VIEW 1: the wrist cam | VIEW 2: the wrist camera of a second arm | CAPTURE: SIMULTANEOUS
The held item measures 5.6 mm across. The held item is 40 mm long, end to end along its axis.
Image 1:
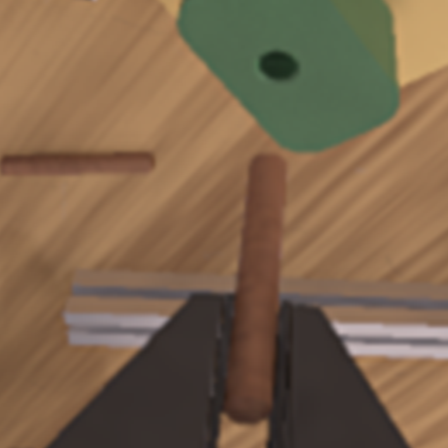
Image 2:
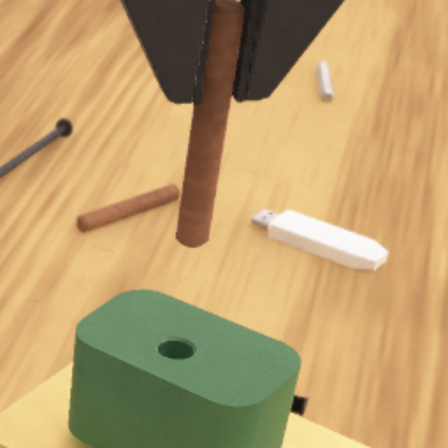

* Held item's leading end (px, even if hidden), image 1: (268, 161)
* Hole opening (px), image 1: (277, 67)
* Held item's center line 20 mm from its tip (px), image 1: (258, 274)
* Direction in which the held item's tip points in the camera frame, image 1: [0.00, -0.61, 0.79]
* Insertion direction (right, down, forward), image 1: [0.00, -0.61, 0.79]
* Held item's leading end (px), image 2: (191, 242)
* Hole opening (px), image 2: (175, 347)
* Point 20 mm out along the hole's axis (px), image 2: (190, 249)
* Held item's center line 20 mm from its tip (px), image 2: (208, 129)
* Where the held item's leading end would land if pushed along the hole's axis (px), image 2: (175, 347)
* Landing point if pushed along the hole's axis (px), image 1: (277, 67)

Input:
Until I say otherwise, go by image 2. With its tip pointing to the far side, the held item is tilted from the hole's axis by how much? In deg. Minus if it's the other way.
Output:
0
